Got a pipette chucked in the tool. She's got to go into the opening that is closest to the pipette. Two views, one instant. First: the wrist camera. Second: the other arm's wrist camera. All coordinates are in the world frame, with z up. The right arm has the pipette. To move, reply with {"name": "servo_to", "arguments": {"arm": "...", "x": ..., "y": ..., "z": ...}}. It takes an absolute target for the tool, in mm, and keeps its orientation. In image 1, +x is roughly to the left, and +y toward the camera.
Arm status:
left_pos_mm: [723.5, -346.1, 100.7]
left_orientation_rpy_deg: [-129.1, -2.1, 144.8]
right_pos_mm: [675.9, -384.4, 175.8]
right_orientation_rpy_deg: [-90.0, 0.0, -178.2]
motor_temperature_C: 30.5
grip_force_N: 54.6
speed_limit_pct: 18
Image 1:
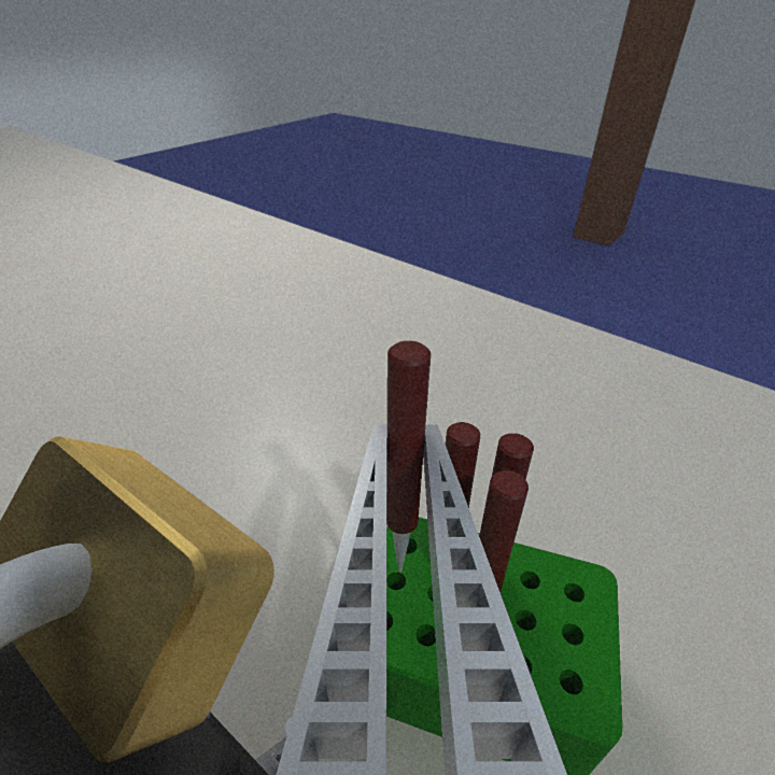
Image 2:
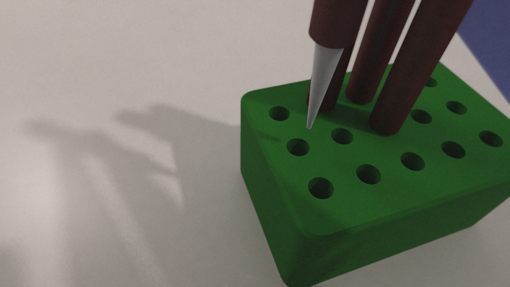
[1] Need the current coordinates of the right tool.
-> [675.9, -384.4, 175.8]
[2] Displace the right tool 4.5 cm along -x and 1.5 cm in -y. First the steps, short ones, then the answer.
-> Now at [675.9, -384.4, 175.8]
Move by [-45.0, -15.0, 0.0]
x: 675.9 - 45.0 = 630.9
y: -384.4 - 15.0 = -399.4
z: 175.8 + 0.0 = 175.8
Answer: {"name": "servo_to", "arguments": {"arm": "right", "x": 630.9, "y": -399.4, "z": 175.8}}
